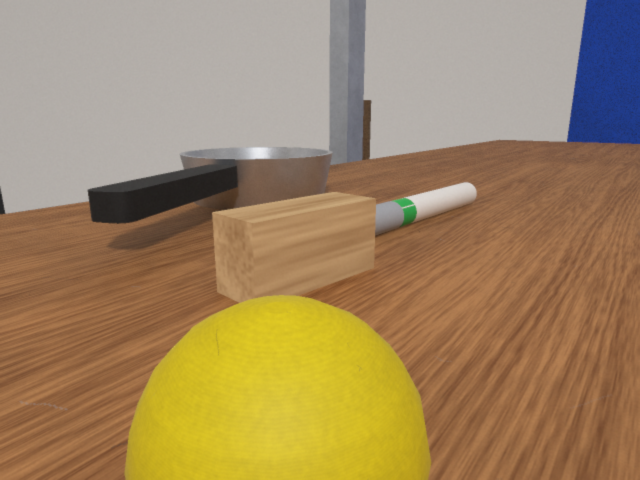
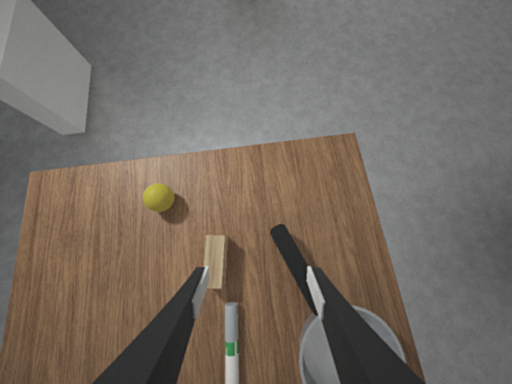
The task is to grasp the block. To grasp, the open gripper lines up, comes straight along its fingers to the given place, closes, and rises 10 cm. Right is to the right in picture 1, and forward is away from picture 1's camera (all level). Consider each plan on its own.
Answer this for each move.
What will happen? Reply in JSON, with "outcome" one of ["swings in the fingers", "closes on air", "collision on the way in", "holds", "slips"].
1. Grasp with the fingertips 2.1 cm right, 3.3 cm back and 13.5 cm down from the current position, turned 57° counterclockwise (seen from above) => {"outcome": "collision on the way in"}
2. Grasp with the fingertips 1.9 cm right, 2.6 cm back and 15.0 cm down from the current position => {"outcome": "collision on the way in"}
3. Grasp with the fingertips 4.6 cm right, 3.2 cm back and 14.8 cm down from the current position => {"outcome": "holds"}
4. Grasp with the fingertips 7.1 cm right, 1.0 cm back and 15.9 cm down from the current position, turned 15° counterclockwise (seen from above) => {"outcome": "collision on the way in"}
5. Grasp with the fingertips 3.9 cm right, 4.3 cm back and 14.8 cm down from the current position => {"outcome": "holds"}
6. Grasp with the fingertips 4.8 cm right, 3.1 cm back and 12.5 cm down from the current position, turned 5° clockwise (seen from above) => {"outcome": "holds"}
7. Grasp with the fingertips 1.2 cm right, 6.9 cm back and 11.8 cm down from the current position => {"outcome": "closes on air"}
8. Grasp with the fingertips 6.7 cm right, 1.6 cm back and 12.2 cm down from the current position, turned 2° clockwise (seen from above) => {"outcome": "closes on air"}
